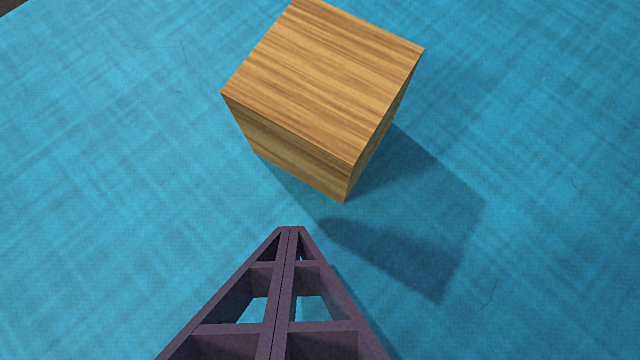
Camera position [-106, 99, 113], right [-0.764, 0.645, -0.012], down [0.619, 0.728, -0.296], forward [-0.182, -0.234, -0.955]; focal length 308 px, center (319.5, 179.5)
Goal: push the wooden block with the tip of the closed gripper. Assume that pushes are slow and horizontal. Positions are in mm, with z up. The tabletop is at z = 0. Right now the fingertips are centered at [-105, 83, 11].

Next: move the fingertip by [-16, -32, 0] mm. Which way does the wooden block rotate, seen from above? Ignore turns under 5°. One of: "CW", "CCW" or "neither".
CW
